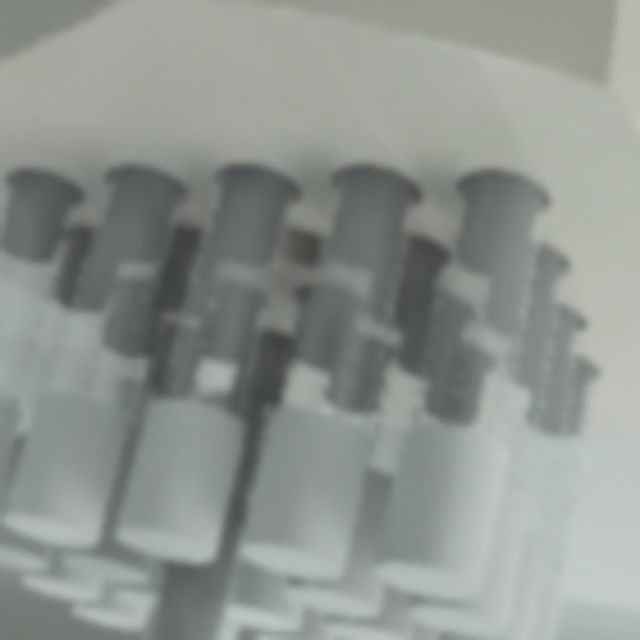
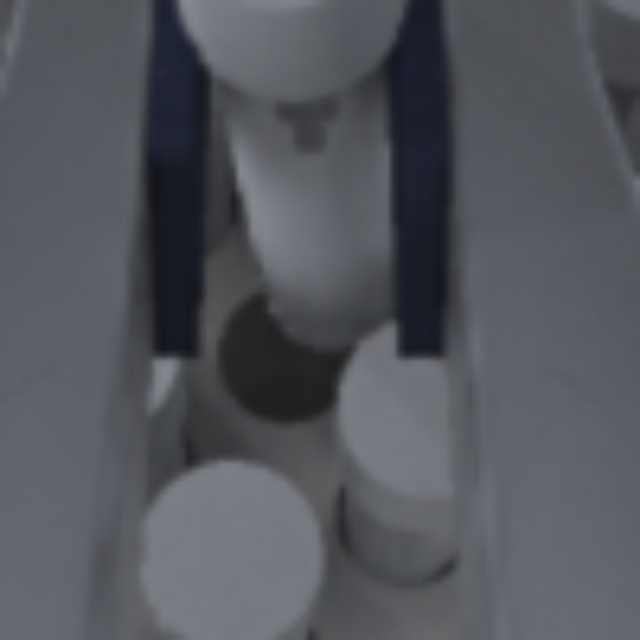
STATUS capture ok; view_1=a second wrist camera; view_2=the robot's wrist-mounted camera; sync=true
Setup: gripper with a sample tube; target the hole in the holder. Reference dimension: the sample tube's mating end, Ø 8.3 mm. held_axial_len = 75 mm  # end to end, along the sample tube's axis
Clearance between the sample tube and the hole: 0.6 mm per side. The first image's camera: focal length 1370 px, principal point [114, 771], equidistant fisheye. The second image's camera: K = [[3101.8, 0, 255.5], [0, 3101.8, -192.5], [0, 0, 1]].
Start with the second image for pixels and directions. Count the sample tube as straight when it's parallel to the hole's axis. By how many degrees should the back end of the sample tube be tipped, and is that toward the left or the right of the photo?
2°, toward the right.
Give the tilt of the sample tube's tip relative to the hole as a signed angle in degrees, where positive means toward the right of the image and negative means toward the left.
+2°
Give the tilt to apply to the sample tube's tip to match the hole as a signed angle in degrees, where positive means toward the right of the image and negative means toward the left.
-2°
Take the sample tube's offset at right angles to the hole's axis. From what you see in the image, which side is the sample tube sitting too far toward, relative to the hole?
The right
